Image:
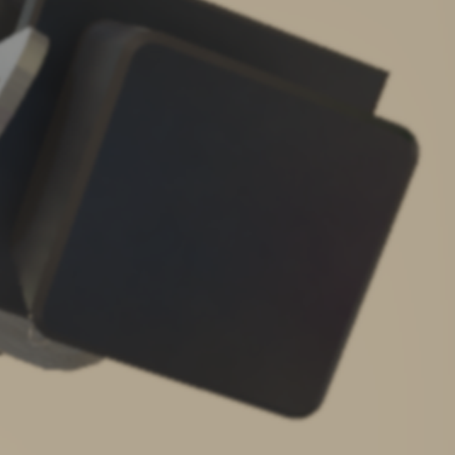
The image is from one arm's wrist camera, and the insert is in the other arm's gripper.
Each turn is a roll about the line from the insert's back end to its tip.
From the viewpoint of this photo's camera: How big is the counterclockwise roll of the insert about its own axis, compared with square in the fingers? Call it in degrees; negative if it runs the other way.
12
